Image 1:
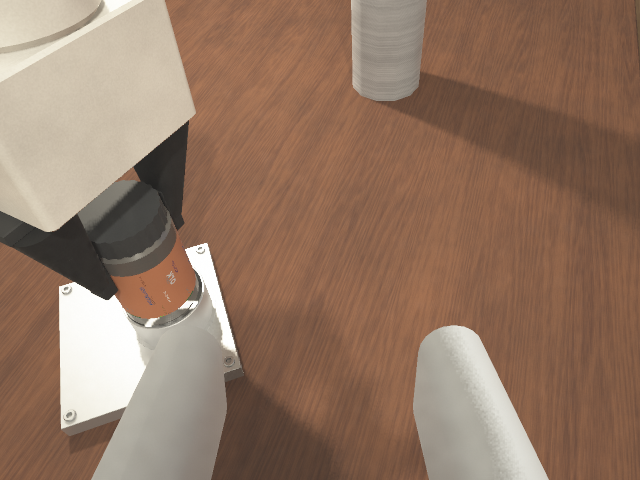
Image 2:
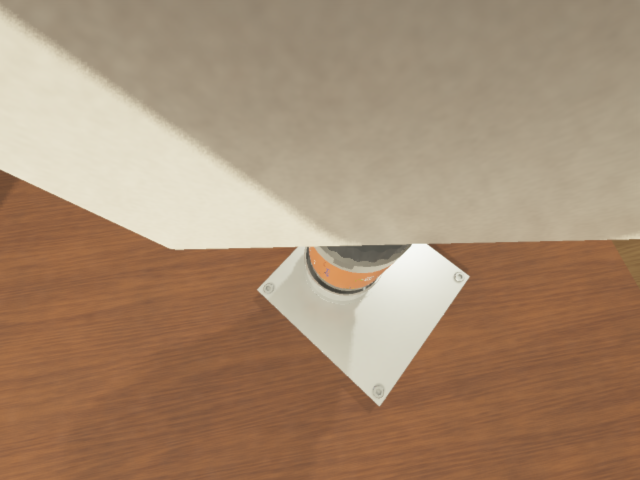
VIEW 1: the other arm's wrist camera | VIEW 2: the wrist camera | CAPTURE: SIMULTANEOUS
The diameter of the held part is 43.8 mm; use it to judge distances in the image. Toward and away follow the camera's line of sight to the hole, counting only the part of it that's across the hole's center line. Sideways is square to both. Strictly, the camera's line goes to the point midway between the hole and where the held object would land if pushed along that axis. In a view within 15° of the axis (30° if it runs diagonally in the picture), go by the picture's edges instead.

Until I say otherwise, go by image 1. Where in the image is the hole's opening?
[163, 292]
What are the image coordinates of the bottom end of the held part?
[162, 294]
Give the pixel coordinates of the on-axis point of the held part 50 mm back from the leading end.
[133, 240]
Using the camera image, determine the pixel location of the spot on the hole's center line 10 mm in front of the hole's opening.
[158, 283]
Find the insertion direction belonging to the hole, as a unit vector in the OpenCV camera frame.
[0.06, 0.64, 0.77]
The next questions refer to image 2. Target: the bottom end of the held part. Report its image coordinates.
[346, 254]
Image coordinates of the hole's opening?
[344, 255]
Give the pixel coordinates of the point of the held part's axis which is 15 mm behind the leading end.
[349, 246]
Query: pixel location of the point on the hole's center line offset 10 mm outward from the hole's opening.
[346, 250]
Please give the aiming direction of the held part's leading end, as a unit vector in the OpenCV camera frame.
[-0.01, 0.33, 0.94]
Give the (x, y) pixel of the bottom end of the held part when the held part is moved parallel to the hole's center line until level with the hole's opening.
[346, 254]
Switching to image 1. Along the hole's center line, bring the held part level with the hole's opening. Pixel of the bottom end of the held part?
[162, 294]
